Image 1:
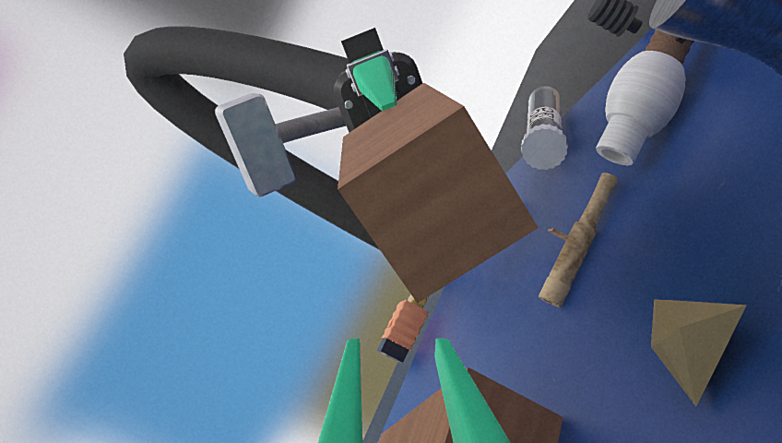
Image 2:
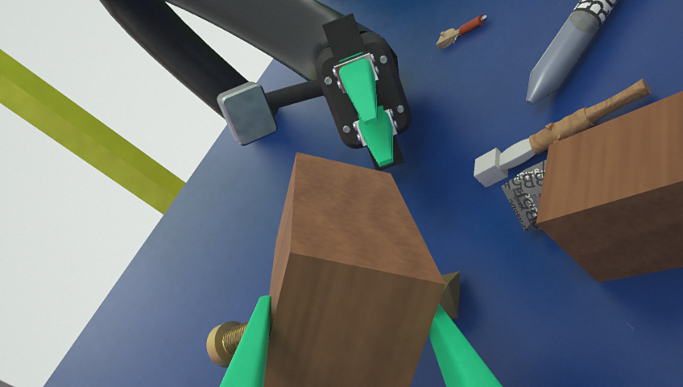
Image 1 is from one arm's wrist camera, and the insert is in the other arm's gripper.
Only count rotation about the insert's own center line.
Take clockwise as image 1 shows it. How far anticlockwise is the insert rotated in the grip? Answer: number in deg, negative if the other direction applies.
12
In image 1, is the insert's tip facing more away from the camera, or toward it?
toward
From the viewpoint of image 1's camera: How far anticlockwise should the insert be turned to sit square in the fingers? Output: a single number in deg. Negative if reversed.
-12
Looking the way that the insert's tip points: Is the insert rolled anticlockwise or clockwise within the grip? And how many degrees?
clockwise, 12 degrees
